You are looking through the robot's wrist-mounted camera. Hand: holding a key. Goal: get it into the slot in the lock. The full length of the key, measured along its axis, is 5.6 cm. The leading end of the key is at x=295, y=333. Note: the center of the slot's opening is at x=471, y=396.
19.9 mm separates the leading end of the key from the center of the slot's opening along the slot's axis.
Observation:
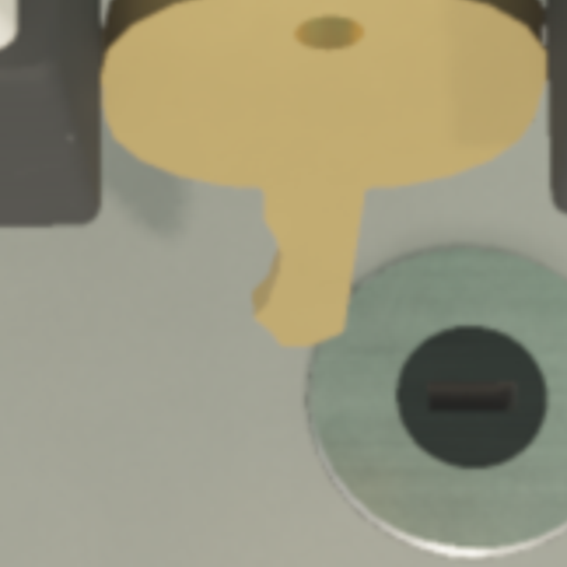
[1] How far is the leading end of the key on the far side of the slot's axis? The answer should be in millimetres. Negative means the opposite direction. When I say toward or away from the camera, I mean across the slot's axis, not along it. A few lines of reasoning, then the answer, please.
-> Tip at x=295, y=333, slot at x=471, y=396
Gap along the axis ≈ 19.9 mm
Pushed straight in, it lands at x=286, y=418
Its miss has a component of 58.0 px towards the camera
Scale that way ≈ 11.07 px/mm
Offset = 58.0 / 11.07 = 5.2 mm
=> -5.2

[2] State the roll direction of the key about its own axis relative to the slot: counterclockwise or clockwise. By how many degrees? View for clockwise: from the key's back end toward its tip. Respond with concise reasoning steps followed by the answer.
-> Across its tip, its midline runs from x=281, y=333 to x=308, y=333
Matched to the slot, that would run from x=281, y=333 to x=308, y=333
So it's rolled about 0°
=> 0°

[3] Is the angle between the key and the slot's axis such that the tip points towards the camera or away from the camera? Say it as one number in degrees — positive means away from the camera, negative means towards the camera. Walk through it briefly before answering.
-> If it were straight, the key would be seen about 21° from end-on
It's seen about 21° from end-on
Its back end leans 21 - 21 = 0°
=> 0
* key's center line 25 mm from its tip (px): x=309, y=197
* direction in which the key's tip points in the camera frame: [-0.03, 0.25, 0.97]
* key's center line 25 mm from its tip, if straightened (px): x=307, y=197
